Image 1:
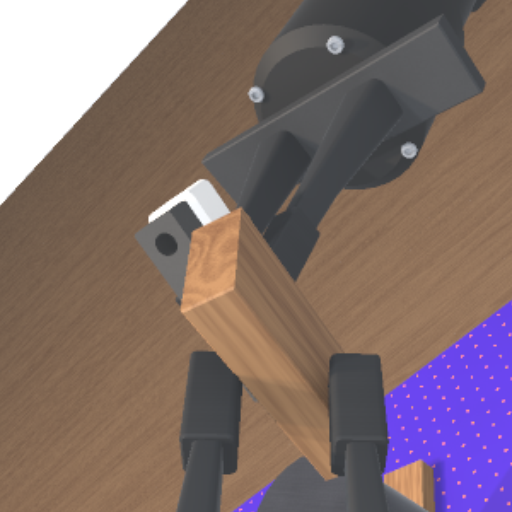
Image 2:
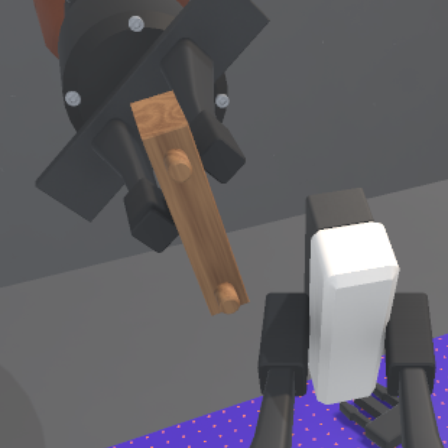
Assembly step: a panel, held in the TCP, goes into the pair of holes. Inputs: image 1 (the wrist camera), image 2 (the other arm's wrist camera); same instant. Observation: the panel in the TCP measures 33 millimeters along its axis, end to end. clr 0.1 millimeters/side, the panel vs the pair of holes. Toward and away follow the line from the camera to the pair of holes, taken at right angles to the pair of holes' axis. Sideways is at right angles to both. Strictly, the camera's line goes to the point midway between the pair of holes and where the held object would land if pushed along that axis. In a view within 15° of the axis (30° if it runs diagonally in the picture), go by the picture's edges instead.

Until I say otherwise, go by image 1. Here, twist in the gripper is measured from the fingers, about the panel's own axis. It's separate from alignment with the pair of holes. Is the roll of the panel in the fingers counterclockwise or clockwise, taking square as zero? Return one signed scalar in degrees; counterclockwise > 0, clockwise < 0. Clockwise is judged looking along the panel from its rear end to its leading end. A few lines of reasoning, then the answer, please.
Across its leading end, its midline runs from [276, 293] to [297, 283]
Square in the fingers, that would run from [274, 288] to [299, 288]
So it's rolled about 31° counterclockwise
Answer: 31

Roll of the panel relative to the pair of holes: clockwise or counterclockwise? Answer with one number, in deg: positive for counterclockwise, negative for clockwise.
-8

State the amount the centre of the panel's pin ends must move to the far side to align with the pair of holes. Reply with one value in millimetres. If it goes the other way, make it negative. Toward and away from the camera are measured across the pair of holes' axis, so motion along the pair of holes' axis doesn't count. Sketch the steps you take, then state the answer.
Image 1: leading end at [287, 288], pair of holes at [214, 311]
Image 2: leading end at [207, 244], pair of holes at [329, 265]
Let g be the gap along the axis, d the offset away from image 1's camera, and s the offset to the right in image 1
s ≈ 9.4 mm
In image 1 it looks -14.5 mm out along the axis: 0.55 g + 0.83 d - 0.03 s = -14.5
In image 2 it looks 13.7 mm out along the axis: 0.82 g - 0.28 d - 0.5 s = 13.7
Solving: g = 13.5 mm, d = -26.1 mm
Answer: 26.1

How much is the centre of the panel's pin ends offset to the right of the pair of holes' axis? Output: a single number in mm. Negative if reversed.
9.4

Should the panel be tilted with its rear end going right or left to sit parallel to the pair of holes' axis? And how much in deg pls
Left, 22°

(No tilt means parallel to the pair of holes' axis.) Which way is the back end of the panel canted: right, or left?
It's canted right.
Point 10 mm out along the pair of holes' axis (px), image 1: [198, 328]
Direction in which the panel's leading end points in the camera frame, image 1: [-0.01, -0.71, 0.71]
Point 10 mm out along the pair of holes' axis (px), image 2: [320, 234]
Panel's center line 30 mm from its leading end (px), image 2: [186, 192]
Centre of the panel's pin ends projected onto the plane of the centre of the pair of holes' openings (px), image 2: [215, 288]
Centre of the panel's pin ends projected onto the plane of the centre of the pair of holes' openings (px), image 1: [304, 265]

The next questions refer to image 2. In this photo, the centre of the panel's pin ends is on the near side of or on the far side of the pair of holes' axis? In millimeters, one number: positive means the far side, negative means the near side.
-1.9
